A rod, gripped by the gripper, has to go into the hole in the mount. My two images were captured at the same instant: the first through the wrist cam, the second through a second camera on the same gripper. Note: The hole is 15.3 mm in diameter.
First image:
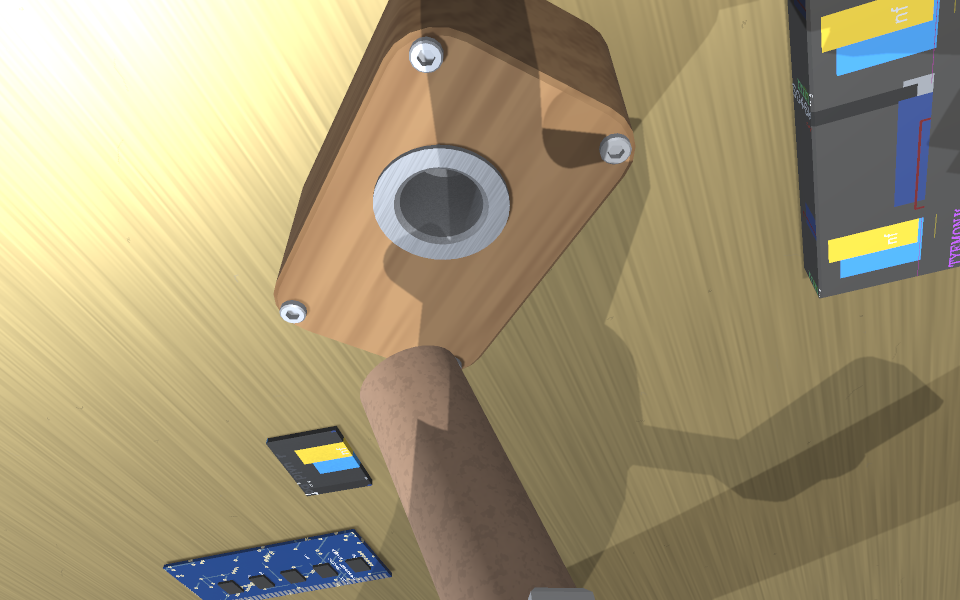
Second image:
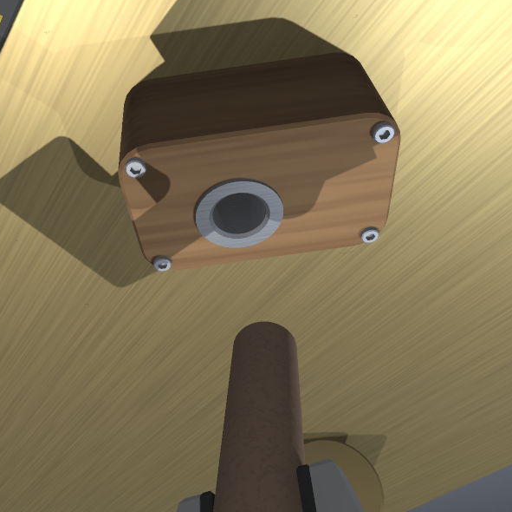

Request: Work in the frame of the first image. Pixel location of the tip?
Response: (409, 381)

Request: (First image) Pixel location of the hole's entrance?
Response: (441, 207)

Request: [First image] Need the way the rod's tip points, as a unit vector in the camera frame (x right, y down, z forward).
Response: [-0.40, -0.67, 0.62]

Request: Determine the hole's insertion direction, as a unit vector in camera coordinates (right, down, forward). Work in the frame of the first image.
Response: [-0.01, -0.68, 0.73]

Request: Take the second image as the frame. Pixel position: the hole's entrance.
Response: (239, 216)

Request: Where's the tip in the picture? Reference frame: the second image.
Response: (264, 348)

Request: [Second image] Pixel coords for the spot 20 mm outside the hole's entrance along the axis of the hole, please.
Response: (248, 268)

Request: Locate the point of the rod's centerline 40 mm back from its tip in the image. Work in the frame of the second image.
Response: (261, 494)

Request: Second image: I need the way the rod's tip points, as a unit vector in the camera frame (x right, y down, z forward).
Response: [0.09, -0.41, 0.91]

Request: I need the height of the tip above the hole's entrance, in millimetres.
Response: 42.3 mm

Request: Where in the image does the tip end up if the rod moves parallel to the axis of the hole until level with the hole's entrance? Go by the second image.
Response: (243, 224)

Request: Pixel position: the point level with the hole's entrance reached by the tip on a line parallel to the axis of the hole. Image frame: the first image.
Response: (423, 204)

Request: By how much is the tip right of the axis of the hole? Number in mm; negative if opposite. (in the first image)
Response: -3.2

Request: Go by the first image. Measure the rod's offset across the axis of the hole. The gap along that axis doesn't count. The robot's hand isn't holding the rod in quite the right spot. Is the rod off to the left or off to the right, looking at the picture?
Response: It's off to the left.

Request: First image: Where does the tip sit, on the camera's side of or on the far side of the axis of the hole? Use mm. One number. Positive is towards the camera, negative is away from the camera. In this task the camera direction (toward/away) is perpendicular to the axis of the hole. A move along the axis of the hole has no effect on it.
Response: +0.5

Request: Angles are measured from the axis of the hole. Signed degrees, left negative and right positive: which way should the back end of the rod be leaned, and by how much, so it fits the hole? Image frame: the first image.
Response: -23°

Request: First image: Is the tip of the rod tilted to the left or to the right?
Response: The tip is tilted to the left.

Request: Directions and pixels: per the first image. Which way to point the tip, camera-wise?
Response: Away from the camera.

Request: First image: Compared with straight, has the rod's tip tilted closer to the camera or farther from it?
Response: Closer to the camera.

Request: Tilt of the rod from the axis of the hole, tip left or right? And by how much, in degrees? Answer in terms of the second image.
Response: Right, 7°

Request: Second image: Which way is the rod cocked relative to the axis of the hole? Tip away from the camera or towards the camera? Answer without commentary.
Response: Away

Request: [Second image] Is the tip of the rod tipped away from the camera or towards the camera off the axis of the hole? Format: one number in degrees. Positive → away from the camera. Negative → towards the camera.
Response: +23
